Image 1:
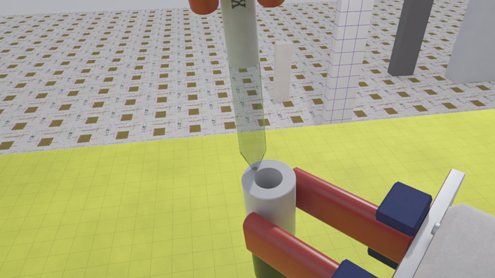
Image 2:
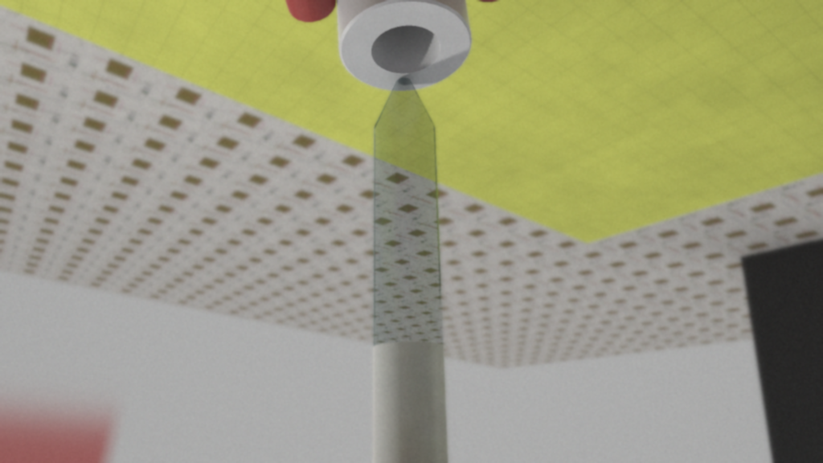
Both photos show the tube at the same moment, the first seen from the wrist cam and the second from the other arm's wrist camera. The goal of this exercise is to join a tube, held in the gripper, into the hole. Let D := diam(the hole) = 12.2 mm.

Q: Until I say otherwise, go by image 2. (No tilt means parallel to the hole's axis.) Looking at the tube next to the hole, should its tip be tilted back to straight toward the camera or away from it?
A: Its tip should be tilted back away from the camera.

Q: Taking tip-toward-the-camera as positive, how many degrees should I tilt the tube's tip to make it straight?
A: -4 degrees

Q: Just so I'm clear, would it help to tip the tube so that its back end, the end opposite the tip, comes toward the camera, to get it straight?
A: Yes

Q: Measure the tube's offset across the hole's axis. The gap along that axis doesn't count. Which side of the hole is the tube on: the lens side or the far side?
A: the far side

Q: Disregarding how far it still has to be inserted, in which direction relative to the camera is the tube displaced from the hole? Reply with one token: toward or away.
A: away

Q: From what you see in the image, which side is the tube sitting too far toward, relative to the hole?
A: The left

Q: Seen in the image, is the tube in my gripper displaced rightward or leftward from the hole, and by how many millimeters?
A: Leftward, 1.0 mm

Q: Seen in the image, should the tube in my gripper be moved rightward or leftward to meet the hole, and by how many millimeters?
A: Rightward, 1.0 mm

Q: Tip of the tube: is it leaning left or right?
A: Right.

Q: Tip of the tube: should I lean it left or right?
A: Left.
